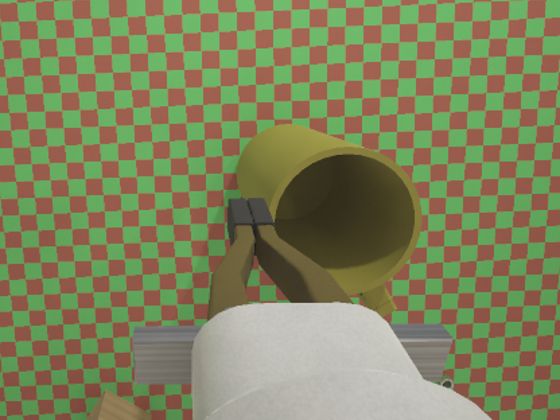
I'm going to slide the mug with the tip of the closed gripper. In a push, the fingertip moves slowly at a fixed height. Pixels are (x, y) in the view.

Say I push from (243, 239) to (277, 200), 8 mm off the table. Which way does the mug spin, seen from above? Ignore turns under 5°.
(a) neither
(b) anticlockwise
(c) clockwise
a
